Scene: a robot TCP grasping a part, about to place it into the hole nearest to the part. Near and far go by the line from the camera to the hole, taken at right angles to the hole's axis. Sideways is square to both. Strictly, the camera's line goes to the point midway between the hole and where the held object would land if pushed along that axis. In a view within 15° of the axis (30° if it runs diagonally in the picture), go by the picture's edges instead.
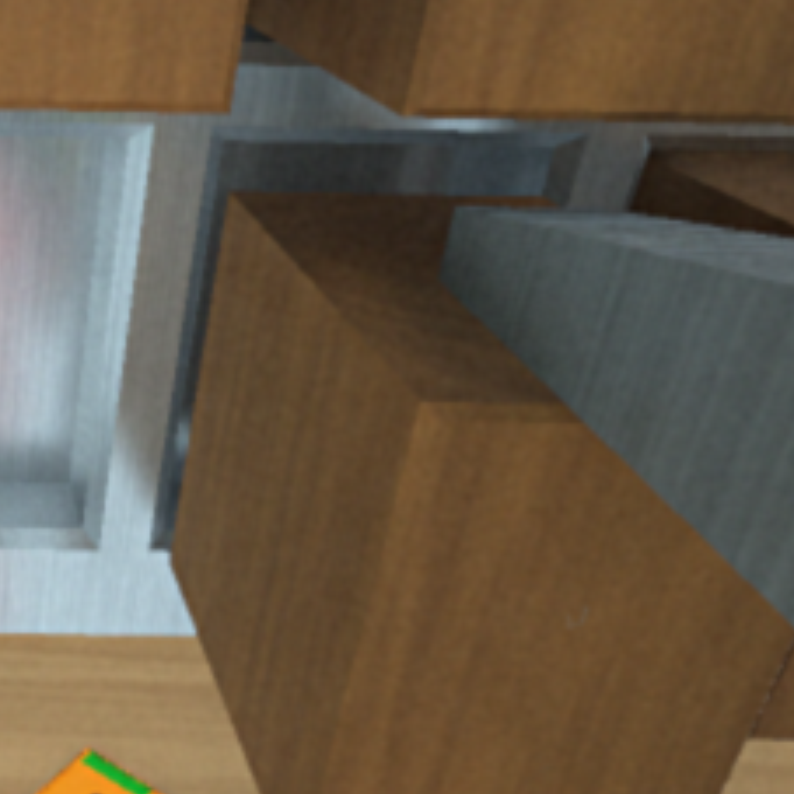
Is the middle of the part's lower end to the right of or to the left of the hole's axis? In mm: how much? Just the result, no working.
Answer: left, 2.9 mm

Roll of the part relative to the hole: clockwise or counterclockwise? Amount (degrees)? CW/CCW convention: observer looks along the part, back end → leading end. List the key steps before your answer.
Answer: Across its leading end, its midline runs from (202, 388) to (474, 392)
Matched to the hole, that would run from (202, 388) to (474, 392)
So it's rolled about 0°
=> 0°

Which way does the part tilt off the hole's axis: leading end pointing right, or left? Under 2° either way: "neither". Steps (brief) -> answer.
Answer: Leading end at (339, 390)
50 mm back along its center line: (551, 660)
If it were straight, that would be at (551, 659)
The difference has a component of 0.4 px left
At about 13.52 px/mm, that's 0.4 / 13.52 = 0.0 mm
Its back end leans asin(0.0 / 50) = 0° that way
=> neither
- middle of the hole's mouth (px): (349, 360)
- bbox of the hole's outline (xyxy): [166, 145, 564, 542]
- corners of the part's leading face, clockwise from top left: (234, 197), (528, 202), (428, 556), (175, 552)
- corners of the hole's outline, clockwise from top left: (228, 145), (564, 151), (451, 542), (166, 538)
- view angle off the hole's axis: 31°
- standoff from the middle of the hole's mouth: 3.1 mm
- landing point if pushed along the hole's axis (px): (330, 379)
